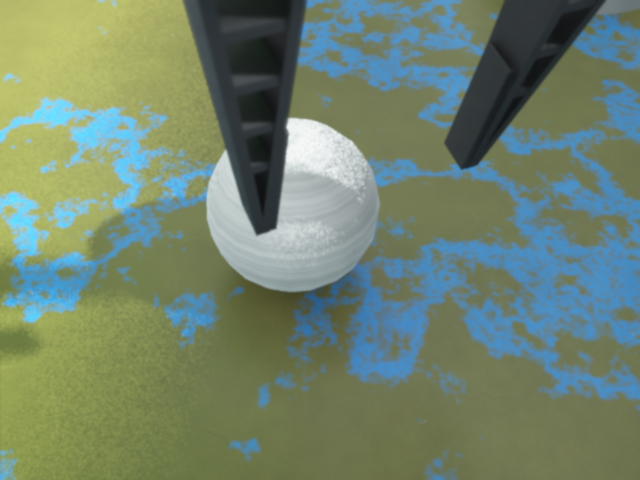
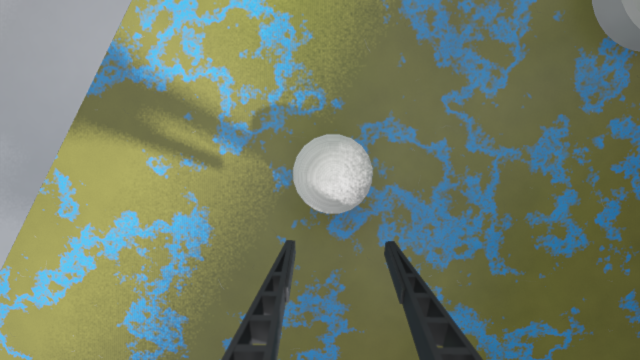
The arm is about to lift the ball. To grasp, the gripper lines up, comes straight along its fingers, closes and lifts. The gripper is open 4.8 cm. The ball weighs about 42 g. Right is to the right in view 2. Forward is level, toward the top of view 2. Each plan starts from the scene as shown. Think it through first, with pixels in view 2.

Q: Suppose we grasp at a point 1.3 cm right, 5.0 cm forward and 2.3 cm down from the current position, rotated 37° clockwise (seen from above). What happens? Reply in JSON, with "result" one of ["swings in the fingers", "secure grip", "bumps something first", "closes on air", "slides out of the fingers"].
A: Open fingertips: (328, 128) and (391, 176)
Their height above the table: 3.8 cm
Way in: clear.
The fingers overlap it by 1.0 cm from their tips.
They meet a corner or a slope.
That's too steep for friction to hold.
Answer: {"result": "slides out of the fingers"}

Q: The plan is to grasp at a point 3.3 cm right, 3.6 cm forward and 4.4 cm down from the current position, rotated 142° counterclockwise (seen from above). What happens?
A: Open fingertips: (357, 150) and (411, 194)
Their height above the table: 1.7 cm
Way in: a finger hits the ball at (360, 149).
Answer: A finger hits the ball on the way in.

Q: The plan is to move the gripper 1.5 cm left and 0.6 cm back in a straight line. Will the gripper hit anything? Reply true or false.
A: Path of the gripper's tip: (340, 247) to (312, 256)
Height above the table: 6.1 cm to 6.1 cm
Nothing is in the way.
Answer: false

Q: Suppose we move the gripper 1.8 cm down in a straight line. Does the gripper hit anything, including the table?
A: Path of the gripper's tip: (340, 247) to (338, 236)
Height above the table: 6.1 cm to 4.3 cm
Nothing is in the way.
Answer: No.

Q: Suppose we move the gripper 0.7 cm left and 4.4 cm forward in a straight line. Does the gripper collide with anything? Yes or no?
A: Path of the gripper's tip: (340, 247) to (327, 165)
Height above the table: 6.1 cm to 6.1 cm
Nothing is in the way.
Answer: No
